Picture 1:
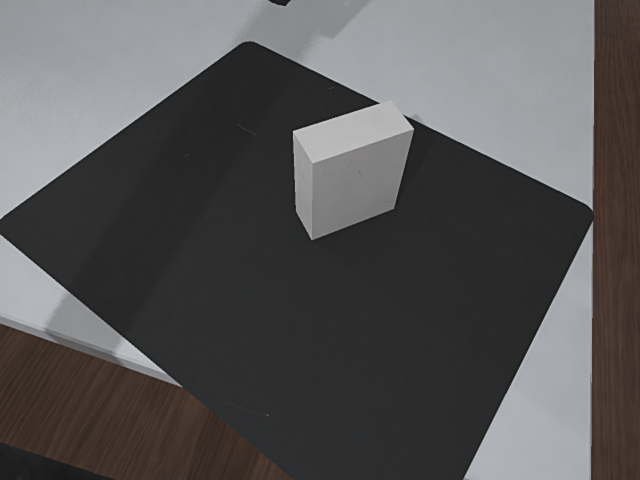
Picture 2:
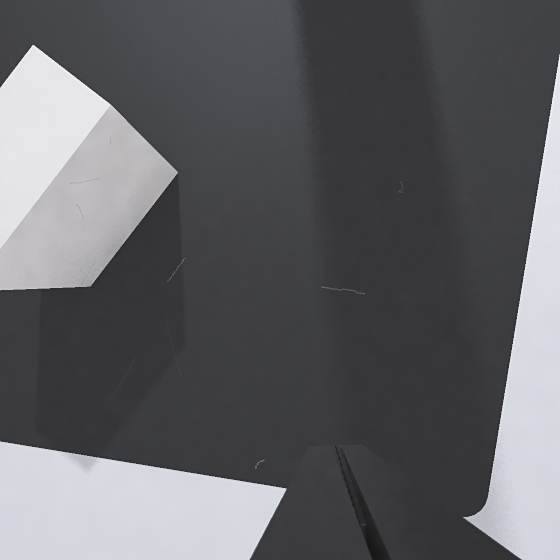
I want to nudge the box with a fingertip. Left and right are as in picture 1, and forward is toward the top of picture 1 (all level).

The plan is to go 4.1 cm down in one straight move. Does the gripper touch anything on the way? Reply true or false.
false
